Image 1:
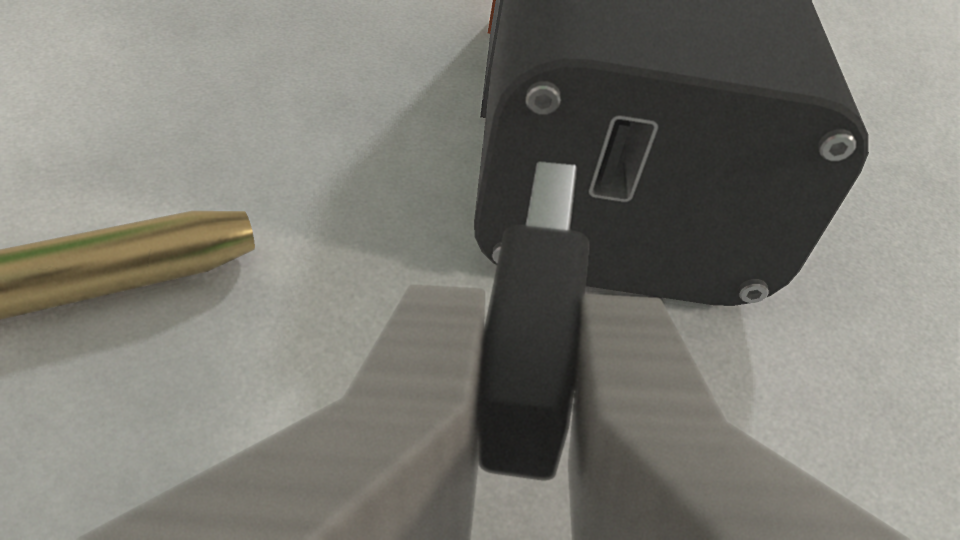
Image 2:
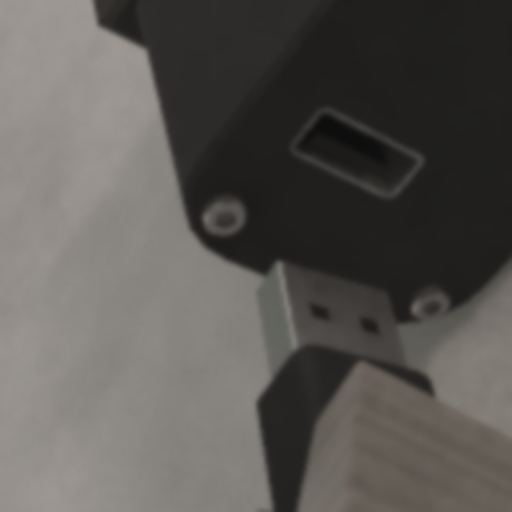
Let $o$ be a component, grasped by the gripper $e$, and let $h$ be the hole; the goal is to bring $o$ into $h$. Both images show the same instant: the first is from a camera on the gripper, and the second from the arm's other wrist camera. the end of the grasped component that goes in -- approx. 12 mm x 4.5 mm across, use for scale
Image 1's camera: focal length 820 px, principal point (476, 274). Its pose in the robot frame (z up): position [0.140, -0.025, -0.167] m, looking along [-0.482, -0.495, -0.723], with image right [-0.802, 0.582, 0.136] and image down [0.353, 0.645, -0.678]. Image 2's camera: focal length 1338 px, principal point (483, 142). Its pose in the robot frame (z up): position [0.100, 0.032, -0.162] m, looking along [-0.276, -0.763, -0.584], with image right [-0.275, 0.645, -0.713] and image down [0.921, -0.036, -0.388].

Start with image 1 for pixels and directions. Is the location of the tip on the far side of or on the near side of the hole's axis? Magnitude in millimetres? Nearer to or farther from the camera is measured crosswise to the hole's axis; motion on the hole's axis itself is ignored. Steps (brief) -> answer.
Image 1: tip at (553, 203), hole at (622, 160)
Image 2: tip at (322, 291), hole at (358, 154)
Let g be the gap along the axis, d the offset away from image 1's camera, and s the offset to the right in image 1
s ≈ -8.6 mm
In image 1 it looks 4.2 mm out along the axis: 0.62 g + 0.78 d + 0.05 s = 4.2
In image 2 it looks -8.0 mm across the axis (right is positive): 0.75 d + 0.66 s = -8.0
Solving: g = 11.4 mm, d = -3.1 mm
=> 3.1 mm to the near side
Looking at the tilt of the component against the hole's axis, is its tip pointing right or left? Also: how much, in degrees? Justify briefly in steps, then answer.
Tip at (553, 203)
30 mm back along its center line: (524, 407)
If it were straight, that would be at (550, 415)
The difference has a component of 25.4 px left
At about 10.73 px/mm, that's 25.4 / 10.73 = 2.4 mm
Its rear end leans asin(2.4 / 30) = 5° that way, so its tip points right
=> 5 deg right
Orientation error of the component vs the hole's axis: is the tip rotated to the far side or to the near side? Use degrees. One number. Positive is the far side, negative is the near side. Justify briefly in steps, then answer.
Tip at (553, 203)
30 mm back along its center line: (524, 407)
If it were straight, that would be at (550, 415)
The difference has a component of 7.1 px to the near side
At about 6.21 px/mm, that's 7.1 / 6.21 = 1.1 mm
Its rear end leans asin(1.1 / 30) = 2° that way, so its tip points to the far side
=> 2
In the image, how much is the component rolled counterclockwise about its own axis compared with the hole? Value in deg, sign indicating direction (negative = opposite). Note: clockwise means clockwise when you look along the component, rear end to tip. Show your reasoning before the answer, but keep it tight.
Across its tip, its midline runs from (534, 201) to (572, 205)
Matched to the hole, that would run from (534, 199) to (571, 207)
So it's rolled about 8° counterclockwise
=> 8
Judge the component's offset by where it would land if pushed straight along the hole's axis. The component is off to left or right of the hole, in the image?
Left
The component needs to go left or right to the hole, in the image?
Right
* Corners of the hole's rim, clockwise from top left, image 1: (615, 117), (655, 124), (628, 199), (591, 194)
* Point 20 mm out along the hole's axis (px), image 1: (630, 271)
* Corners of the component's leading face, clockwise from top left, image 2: (277, 258), (388, 290), (364, 322), (254, 291)
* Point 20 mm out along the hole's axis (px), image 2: (413, 286)
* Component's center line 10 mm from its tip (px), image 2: (340, 371)
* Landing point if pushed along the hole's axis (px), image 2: (297, 216)
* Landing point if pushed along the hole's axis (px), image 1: (554, 144)
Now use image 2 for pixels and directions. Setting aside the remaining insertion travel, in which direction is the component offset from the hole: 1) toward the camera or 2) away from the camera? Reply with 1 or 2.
2
